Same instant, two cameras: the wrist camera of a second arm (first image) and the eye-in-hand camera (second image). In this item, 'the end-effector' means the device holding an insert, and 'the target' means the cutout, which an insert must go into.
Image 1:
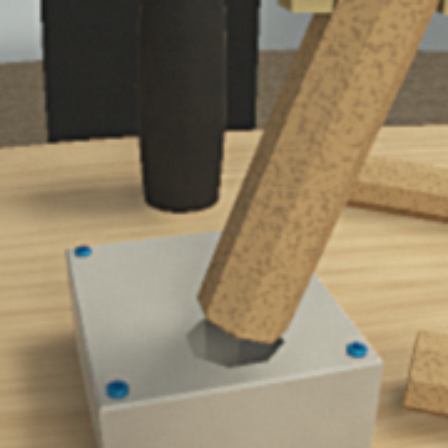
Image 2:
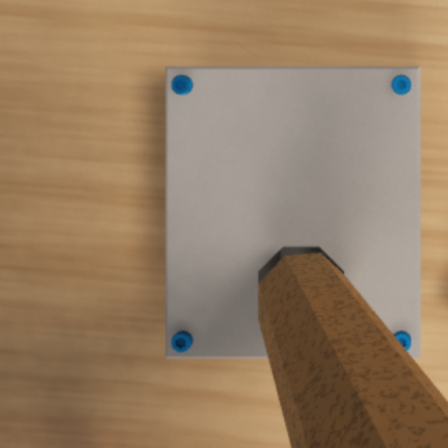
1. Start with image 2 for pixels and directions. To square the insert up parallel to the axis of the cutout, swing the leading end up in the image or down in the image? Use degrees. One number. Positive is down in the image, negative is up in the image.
1
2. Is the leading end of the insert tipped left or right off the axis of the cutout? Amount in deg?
left, 20°
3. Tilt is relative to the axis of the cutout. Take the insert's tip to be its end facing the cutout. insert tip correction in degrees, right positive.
20
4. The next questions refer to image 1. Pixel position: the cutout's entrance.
[234, 338]
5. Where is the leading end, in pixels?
[240, 316]
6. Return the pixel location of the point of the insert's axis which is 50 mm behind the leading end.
[315, 144]
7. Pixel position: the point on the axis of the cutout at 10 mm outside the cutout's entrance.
[235, 306]
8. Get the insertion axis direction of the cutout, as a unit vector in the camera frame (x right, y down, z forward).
[-0.06, 0.85, 0.52]
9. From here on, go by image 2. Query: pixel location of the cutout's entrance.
[301, 289]
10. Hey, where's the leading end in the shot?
[302, 296]
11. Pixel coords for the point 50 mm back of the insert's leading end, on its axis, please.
[343, 377]
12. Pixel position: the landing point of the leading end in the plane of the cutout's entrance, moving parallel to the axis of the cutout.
[306, 288]
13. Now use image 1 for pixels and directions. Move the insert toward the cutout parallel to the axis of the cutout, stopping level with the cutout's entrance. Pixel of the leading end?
[240, 337]
